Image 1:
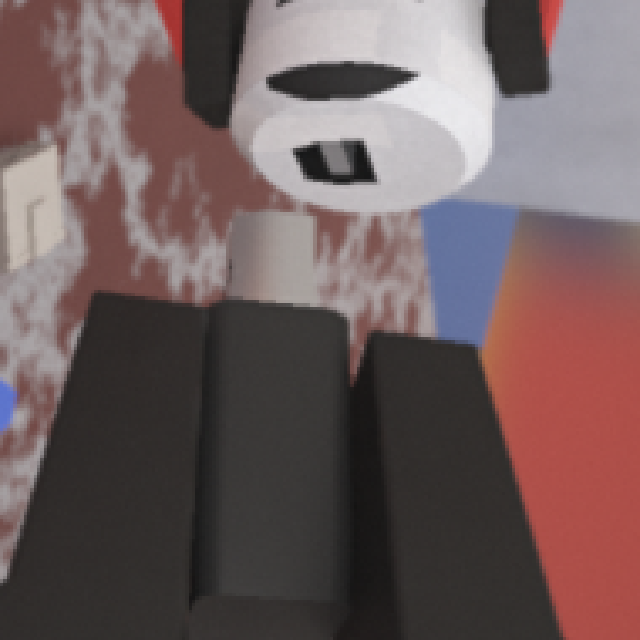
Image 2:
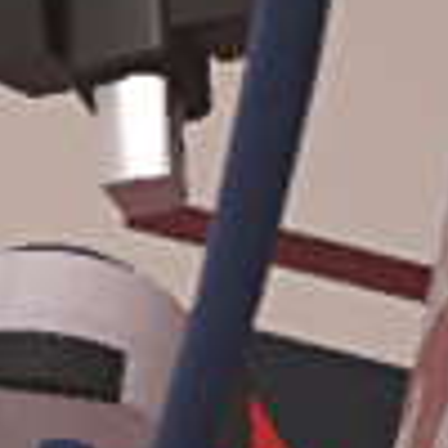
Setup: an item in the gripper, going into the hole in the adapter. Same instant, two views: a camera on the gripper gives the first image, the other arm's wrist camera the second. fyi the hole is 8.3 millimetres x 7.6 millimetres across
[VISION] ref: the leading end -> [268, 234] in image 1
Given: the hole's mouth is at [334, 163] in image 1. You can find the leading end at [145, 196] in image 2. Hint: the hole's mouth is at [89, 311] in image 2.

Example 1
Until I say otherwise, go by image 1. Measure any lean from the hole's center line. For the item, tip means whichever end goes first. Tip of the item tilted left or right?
Left
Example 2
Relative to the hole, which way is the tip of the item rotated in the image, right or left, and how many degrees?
Left, 6 degrees
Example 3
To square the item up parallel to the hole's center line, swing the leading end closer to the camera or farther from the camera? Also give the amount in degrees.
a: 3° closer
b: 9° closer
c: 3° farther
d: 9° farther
b
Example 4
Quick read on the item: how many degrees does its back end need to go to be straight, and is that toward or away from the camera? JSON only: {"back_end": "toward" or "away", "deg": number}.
{"back_end": "away", "deg": 9}
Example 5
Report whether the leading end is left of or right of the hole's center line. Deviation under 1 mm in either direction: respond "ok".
left
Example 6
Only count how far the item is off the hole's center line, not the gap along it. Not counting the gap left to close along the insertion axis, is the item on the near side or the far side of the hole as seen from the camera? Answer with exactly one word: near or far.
near
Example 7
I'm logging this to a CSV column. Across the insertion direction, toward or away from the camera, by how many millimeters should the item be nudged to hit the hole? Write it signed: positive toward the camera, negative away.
-3.9
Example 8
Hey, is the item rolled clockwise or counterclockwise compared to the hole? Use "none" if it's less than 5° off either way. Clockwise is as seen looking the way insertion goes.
clockwise
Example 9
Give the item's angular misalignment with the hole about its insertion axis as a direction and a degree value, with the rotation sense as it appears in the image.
clockwise 24 deg
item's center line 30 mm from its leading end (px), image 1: [264, 533]
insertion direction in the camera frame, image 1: [0.12, -0.89, 0.44]
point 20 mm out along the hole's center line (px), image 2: [111, 154]
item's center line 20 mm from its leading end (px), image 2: [138, 35]
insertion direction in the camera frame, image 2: [-0.15, 0.83, -0.53]
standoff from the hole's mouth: 11.0 mm
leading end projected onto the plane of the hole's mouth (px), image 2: [134, 288]
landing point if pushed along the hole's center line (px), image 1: [281, 136]
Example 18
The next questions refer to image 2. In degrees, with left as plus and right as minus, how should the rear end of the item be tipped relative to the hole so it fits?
-8°
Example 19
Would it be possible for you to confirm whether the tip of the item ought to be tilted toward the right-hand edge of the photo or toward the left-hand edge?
It ought to be tilted toward the left-hand edge.
